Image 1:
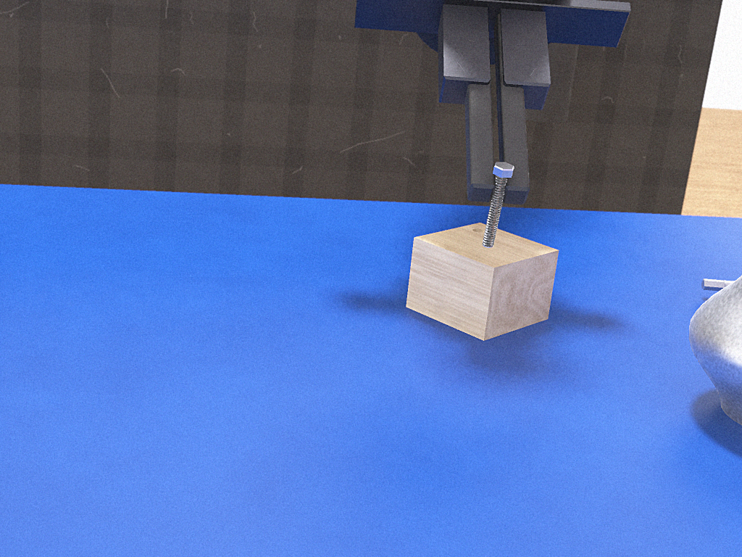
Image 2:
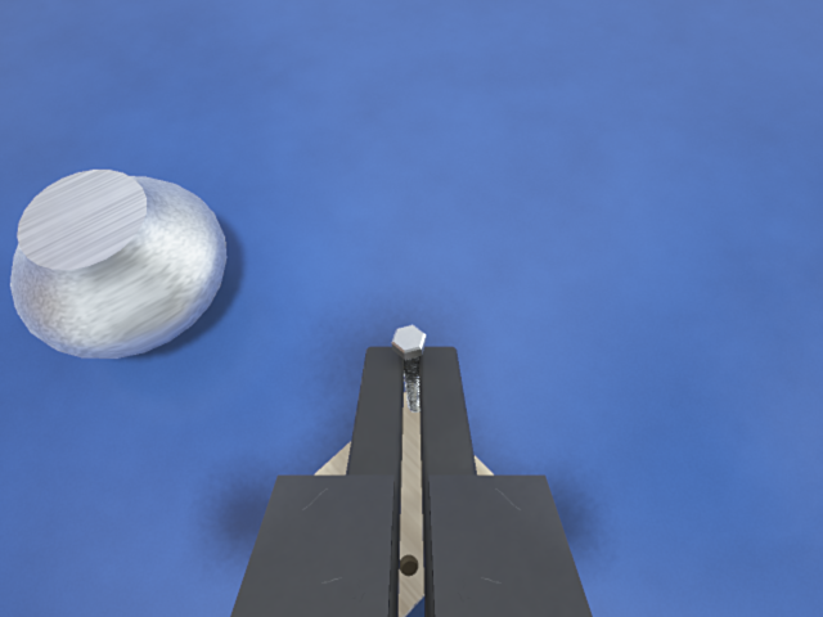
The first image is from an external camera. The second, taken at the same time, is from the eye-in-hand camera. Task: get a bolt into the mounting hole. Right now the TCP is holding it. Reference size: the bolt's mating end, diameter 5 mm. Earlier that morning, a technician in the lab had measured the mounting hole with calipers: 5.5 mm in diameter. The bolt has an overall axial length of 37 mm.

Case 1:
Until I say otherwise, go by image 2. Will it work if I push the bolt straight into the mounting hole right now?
Not yet. Tilt the bolt's top 2° right and 9° down in the image, pivoting on its bottom. Shift the bolt 2.2 mm left and 43.6 mm down in the image. Then push it straight in.
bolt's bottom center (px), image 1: (487, 245)
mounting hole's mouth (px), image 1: (478, 230)
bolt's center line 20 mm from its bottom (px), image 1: (496, 202)
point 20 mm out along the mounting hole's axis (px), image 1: (484, 188)
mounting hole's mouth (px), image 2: (408, 565)
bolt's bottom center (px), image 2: (415, 406)
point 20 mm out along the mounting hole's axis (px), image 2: (406, 559)
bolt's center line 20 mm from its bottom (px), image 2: (412, 371)
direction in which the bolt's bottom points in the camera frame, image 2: [0.06, 0.61, 0.79]
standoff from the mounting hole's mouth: 7.0 mm
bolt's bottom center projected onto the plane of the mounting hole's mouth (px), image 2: (416, 413)
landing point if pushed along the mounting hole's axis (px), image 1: (485, 261)
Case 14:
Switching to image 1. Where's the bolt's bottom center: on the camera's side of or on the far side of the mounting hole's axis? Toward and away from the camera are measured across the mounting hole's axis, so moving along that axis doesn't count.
camera's side
